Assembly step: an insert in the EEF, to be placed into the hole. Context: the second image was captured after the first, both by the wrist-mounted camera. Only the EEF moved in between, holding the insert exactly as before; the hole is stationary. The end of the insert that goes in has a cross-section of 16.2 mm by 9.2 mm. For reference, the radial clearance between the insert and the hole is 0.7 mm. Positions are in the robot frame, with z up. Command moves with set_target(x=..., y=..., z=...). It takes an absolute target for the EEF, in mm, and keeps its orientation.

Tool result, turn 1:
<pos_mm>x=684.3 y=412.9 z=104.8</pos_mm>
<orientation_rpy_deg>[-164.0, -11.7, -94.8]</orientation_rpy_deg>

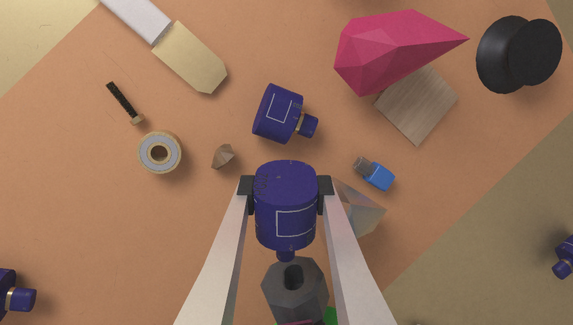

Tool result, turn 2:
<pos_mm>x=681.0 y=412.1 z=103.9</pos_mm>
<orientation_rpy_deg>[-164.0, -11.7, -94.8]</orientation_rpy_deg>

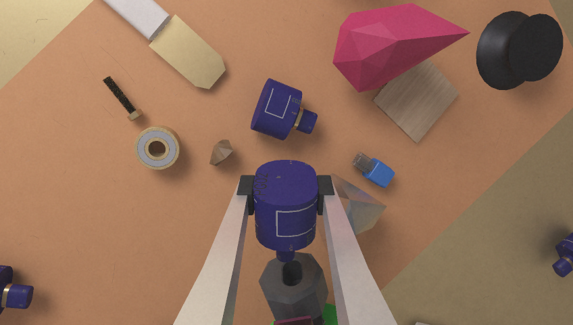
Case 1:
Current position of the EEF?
x=681.0 y=412.1 z=103.9

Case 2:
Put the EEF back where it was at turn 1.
set_target(x=684.3, y=412.9, z=104.8)
